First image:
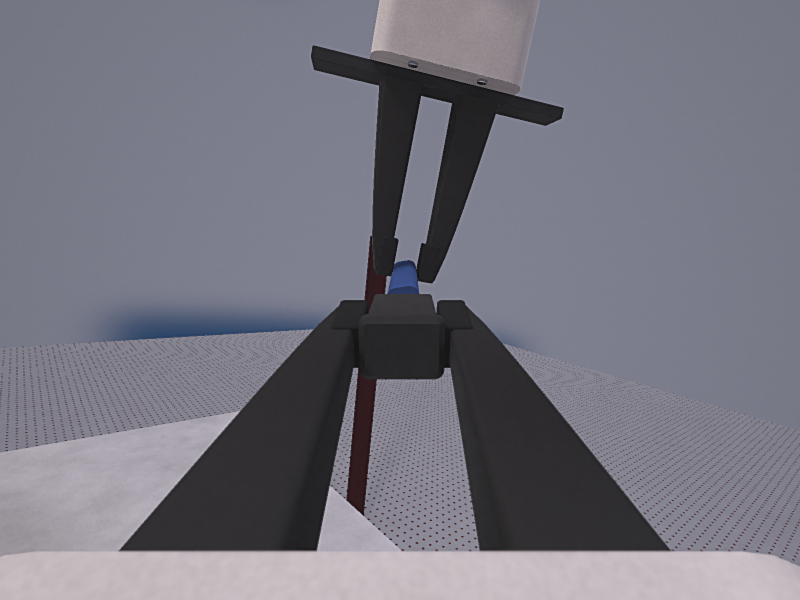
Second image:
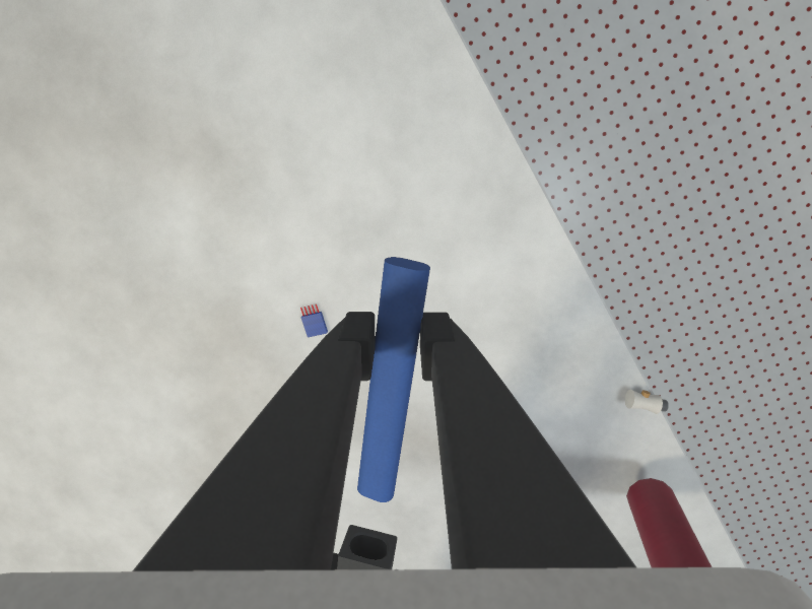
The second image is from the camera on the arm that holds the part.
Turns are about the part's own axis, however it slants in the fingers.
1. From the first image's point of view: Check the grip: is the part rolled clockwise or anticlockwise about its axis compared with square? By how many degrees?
19 deg anticlockwise
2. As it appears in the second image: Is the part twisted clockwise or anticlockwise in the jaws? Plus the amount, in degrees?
19 deg clockwise
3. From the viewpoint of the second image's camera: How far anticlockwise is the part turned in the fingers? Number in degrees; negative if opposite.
-19
